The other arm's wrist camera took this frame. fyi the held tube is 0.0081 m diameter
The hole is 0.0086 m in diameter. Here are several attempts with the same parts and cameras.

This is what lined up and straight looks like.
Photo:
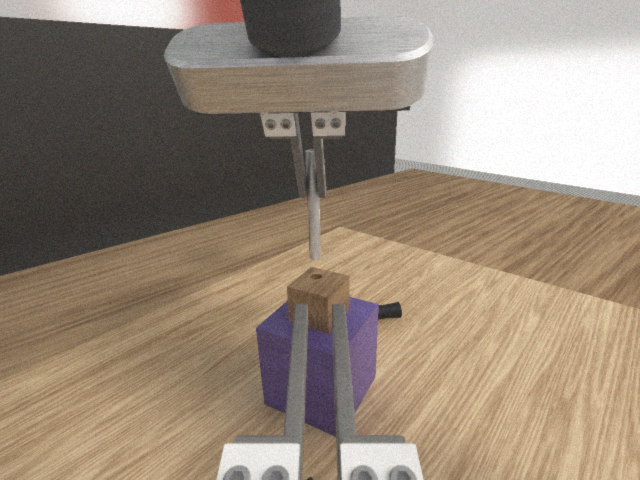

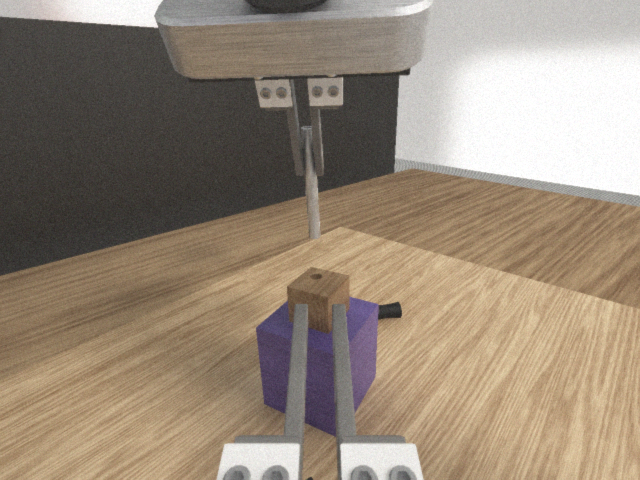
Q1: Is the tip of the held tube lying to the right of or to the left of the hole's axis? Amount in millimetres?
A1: Right, 0.1 mm
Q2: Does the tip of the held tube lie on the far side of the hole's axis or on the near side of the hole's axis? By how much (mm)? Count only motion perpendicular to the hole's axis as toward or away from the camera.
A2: Far side, 3.5 mm
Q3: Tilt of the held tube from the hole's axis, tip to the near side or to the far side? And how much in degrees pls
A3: Far side, 6°

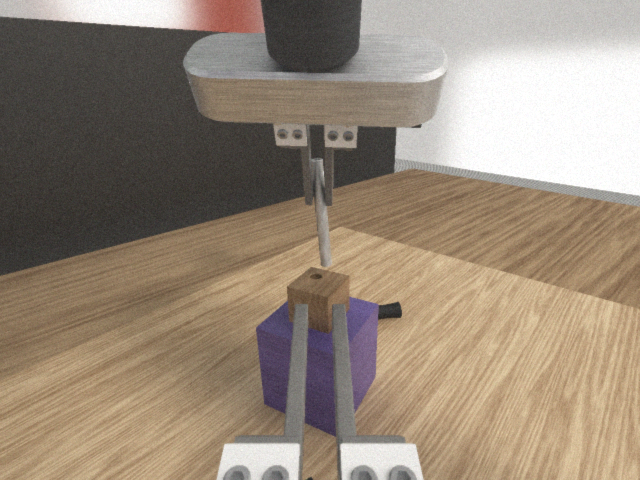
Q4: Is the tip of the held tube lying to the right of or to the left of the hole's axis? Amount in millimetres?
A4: Right, 7.7 mm
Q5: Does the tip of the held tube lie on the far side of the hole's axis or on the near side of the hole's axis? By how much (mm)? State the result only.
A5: Far side, 1.1 mm
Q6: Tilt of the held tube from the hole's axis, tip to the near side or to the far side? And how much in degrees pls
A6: 0°

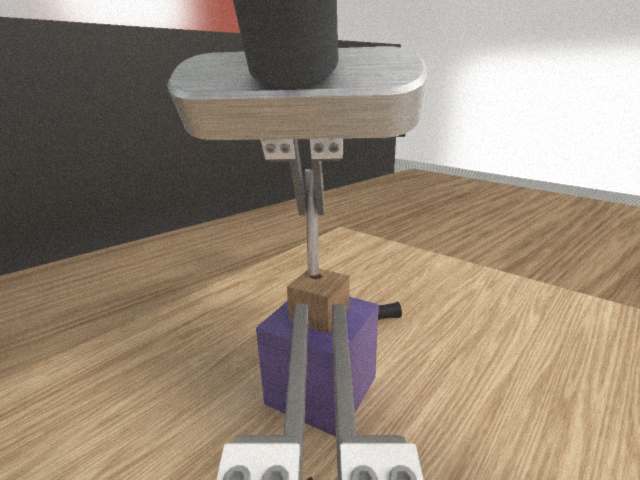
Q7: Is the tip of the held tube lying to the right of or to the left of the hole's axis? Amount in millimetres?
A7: Left, 1.6 mm
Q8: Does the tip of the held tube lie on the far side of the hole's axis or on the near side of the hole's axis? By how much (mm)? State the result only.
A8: Far side, 1.2 mm
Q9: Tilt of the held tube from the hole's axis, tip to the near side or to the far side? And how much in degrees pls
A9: 0°

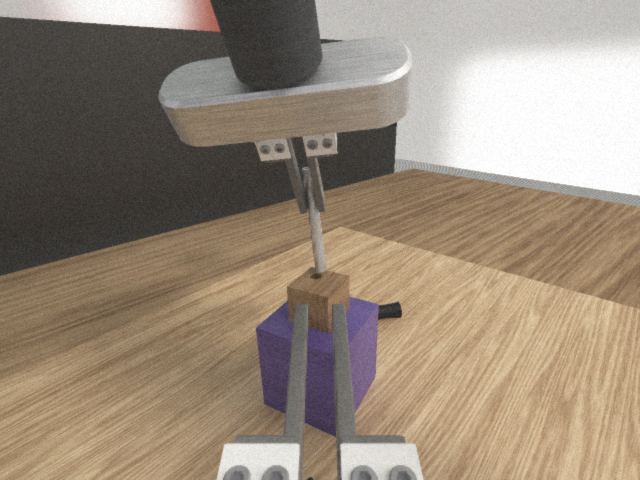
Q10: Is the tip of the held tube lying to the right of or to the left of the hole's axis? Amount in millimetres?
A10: Right, 3.8 mm
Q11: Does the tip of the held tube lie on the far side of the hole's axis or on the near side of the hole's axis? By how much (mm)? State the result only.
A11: Far side, 3.1 mm
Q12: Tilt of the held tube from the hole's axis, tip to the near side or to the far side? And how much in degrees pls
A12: 0°

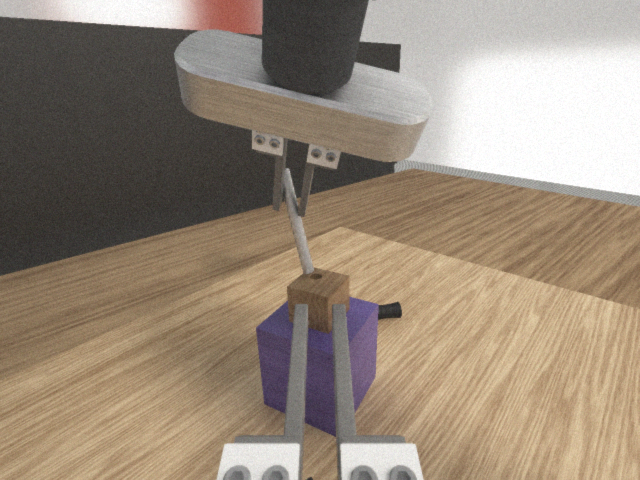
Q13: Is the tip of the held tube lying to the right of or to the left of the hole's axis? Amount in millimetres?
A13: Left, 5.1 mm
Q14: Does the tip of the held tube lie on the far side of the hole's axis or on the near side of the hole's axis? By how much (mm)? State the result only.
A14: Far side, 0.8 mm
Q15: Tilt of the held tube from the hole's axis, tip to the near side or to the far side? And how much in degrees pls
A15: Near side, 2°

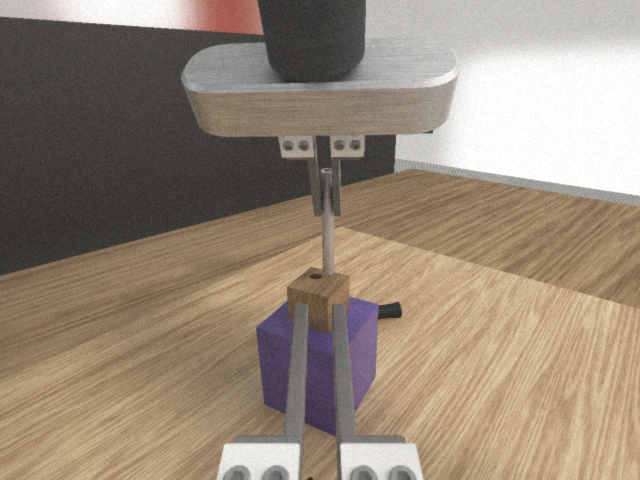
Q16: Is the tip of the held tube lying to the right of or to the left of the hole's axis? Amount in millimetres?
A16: Right, 9.0 mm
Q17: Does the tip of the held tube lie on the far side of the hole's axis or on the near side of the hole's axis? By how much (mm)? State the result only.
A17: Near side, 3.6 mm
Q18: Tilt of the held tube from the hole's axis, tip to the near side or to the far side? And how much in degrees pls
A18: Far side, 7°

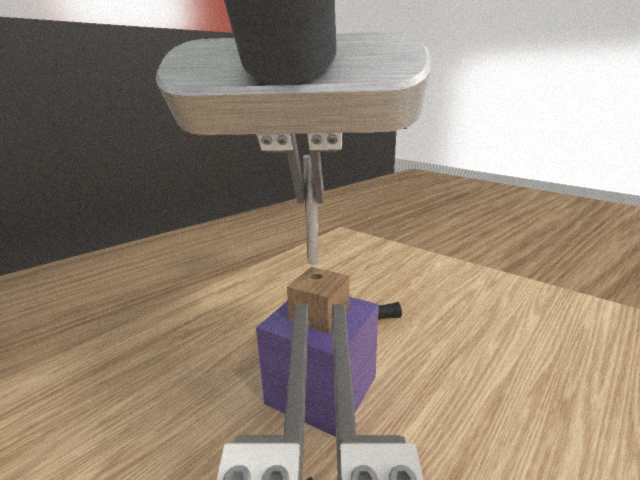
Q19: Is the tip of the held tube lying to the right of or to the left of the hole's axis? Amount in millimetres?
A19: Left, 1.6 mm
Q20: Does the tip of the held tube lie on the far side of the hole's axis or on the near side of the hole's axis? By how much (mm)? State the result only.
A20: Far side, 0.1 mm
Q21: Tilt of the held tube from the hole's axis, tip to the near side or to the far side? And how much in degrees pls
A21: 0°
